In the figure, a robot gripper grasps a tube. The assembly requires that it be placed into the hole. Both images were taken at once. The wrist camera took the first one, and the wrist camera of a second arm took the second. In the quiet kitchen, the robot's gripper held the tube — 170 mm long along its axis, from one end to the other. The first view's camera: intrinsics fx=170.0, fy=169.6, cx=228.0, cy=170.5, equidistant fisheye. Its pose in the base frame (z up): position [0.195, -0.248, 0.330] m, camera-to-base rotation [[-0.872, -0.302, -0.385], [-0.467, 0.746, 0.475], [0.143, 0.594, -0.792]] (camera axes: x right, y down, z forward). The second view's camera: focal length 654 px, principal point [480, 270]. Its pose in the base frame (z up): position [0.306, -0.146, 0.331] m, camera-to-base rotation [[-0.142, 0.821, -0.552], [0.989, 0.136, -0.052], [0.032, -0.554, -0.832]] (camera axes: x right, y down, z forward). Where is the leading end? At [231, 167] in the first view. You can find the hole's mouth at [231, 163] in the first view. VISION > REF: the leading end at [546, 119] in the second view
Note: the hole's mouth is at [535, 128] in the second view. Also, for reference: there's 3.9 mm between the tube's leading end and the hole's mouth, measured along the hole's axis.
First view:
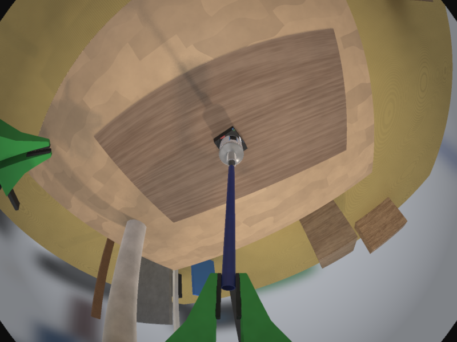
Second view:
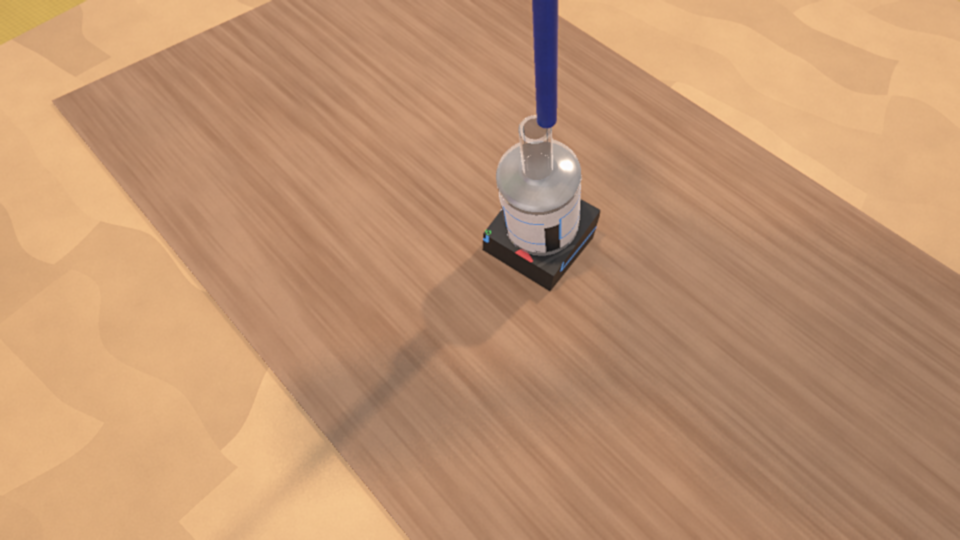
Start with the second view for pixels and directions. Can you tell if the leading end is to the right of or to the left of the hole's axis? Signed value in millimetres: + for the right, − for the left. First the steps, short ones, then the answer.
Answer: Leading end at [546, 119], hole at [535, 128]
Gap along the axis ≈ 3.9 mm
Pushed straight in, it lands at [547, 125]
Its miss has a component of 12.1 px to the right
Scale that way ≈ 2.4 px/mm
Offset = 12.1 / 2.4 = 5.0 mm
So: +5.0
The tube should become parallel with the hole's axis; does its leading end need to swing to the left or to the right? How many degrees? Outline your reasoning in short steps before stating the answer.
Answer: Leading end at [546, 119]
50 mm back along its center line: [545, 37]
If it were straight, that would be at [543, 35]
The difference has a component of 2.2 px to the right
At about 2.94 px/mm, that's 2.2 / 2.94 = 0.7 mm
Its rear end leans asin(0.7 / 50) = 1° that way, so its leading end points to the left
So: Right, 1°
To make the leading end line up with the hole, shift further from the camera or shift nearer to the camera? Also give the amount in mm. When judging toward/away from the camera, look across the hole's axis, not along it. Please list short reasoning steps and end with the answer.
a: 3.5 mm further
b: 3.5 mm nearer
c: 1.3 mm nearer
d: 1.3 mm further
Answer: The second view: leading end at [546, 119], hole at [535, 128]
The first view: leading end at [231, 167], hole at [231, 163]
Let g be the gap along the axis, d the offset away from the second view's camera, and s the offset to the right in the second view
s ≈ 5.1 mm
In the second view it looks 3.2 mm out along the axis: 0.56 g + 0.83 d - 0.01 s = 3.2
In the first view it looks -0.7 mm across the axis (right is positive): 0.93 d - 0.37 s = -0.7
Solving: g = 3.9 mm, d = 1.3 mm
So: c
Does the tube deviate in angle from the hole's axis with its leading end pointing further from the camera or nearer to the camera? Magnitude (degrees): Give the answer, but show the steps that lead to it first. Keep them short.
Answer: If it were straight, the tube would be seen about 35° from end-on
It's seen about 33° from end-on
Its rear end leans 35 - 33 = 2° nearer to the camera, so its leading end points further from the camera
So: Further, 2°
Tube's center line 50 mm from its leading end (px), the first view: [231, 185]
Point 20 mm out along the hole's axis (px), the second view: [532, 99]
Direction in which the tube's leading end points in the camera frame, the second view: [0.10, 0.35, 0.93]
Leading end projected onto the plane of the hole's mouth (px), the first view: [231, 166]
